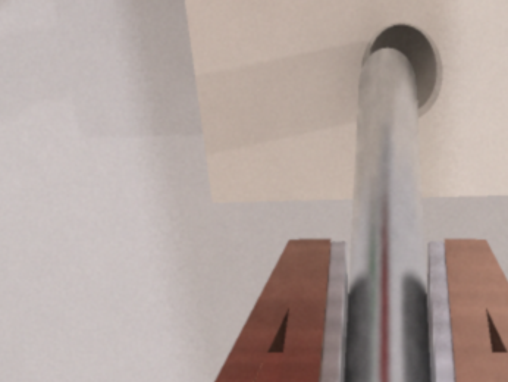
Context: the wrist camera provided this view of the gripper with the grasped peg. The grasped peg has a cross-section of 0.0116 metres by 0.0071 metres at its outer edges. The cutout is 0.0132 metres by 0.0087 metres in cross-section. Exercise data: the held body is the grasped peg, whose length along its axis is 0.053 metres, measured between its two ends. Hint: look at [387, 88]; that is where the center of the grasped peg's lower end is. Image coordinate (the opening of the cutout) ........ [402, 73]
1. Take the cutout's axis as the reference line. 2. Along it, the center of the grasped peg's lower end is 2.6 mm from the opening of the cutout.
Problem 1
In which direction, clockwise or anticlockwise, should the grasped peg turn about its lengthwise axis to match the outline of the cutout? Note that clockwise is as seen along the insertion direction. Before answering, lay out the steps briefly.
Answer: Across its leading end, its midline runs from [358, 88] to [416, 88]
Matched to the cutout, that would run from [358, 89] to [416, 87]
So it's rolled about 2° clockwise
=> anticlockwise

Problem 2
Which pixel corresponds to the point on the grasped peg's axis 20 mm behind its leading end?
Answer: [387, 212]

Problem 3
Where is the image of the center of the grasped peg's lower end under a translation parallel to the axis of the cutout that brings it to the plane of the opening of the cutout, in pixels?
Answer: [387, 76]
